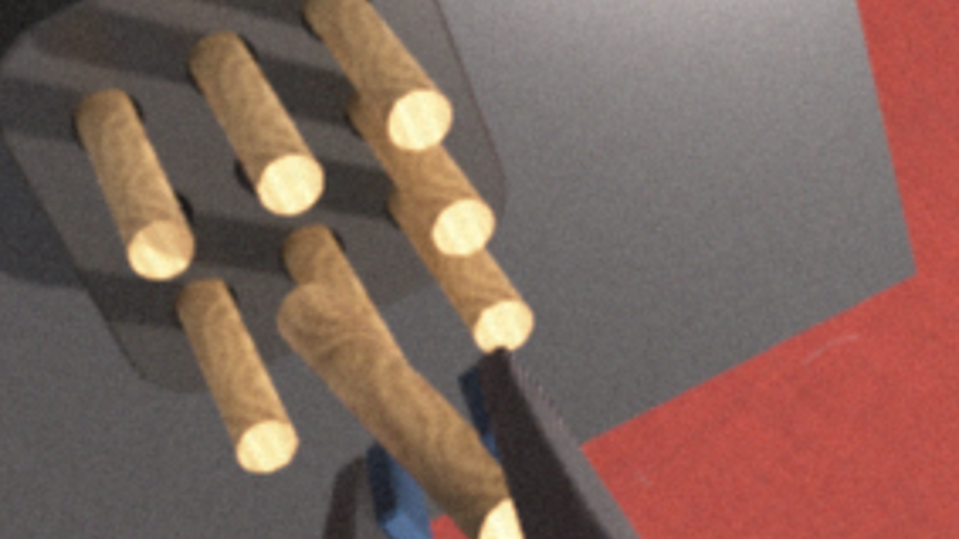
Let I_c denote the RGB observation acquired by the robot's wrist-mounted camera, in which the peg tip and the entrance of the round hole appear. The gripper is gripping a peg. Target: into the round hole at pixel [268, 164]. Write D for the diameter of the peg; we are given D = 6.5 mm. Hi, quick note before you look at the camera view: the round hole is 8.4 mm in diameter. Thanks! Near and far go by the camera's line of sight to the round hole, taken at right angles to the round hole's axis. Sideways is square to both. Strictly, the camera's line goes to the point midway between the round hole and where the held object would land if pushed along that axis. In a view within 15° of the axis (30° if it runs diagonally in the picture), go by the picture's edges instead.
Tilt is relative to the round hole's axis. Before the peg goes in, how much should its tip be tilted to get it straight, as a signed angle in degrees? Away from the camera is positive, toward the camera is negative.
-2°
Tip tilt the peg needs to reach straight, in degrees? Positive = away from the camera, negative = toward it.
-2°
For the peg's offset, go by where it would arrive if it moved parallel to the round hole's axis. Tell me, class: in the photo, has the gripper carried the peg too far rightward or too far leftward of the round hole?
It has carried it too far leftward.
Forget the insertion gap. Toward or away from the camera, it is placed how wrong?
Too much toward the camera
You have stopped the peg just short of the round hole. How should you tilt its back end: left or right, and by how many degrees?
Left, 9°
